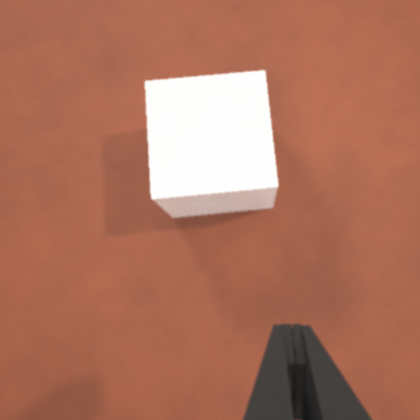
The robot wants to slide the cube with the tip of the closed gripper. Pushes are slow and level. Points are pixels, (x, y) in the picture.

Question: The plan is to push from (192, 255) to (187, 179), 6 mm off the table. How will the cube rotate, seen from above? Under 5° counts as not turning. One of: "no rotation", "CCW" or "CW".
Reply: CW
